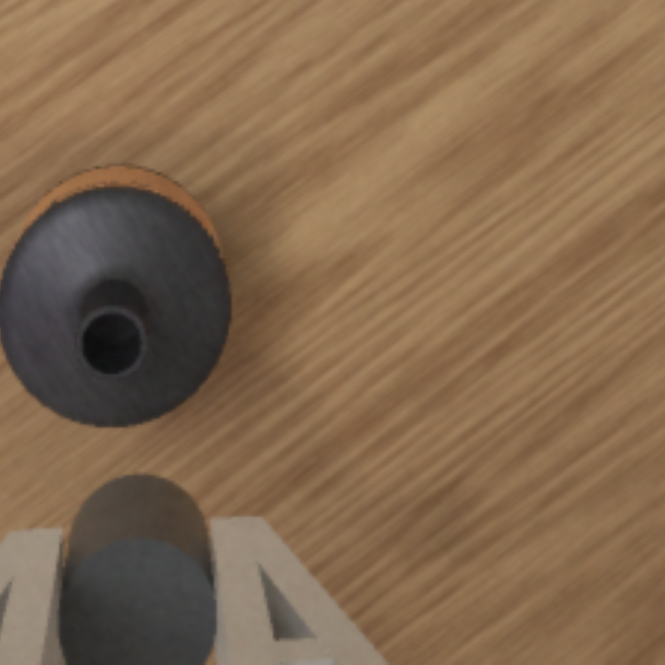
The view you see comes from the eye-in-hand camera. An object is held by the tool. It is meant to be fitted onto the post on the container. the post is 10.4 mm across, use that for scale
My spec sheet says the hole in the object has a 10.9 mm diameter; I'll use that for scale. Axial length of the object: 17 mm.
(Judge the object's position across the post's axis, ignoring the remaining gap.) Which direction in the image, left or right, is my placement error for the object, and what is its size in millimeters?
Right, 4.0 mm

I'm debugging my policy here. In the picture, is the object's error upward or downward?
Downward

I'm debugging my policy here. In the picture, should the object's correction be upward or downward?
Upward
